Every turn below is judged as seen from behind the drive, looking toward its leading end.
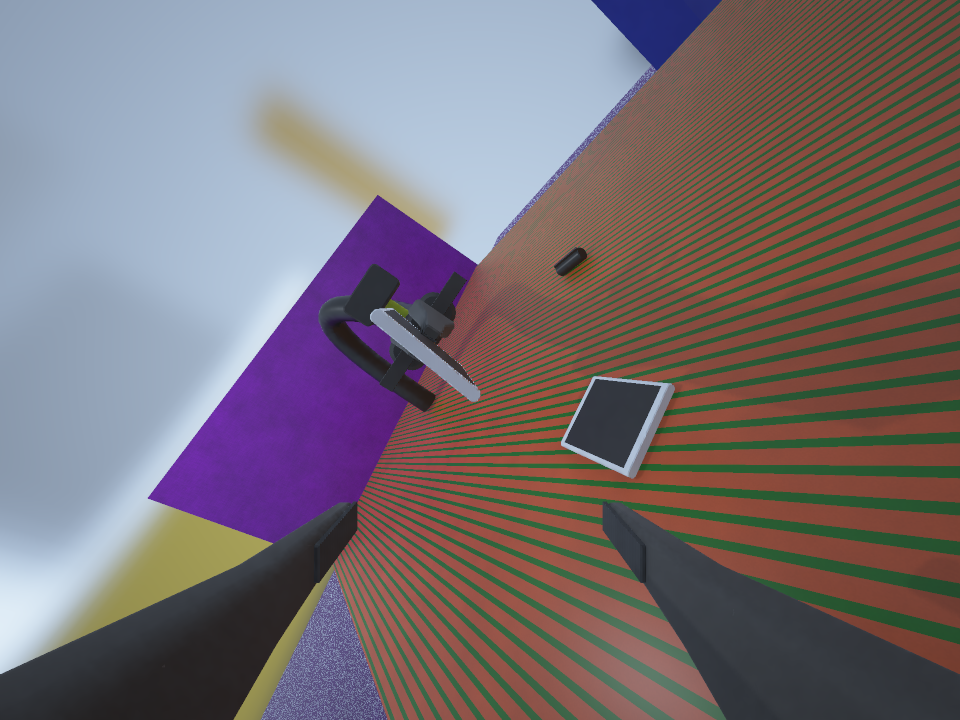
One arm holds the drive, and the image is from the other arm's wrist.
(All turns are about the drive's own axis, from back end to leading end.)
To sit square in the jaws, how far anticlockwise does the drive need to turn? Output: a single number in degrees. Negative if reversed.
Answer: -6.4
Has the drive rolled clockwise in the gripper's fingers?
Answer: No
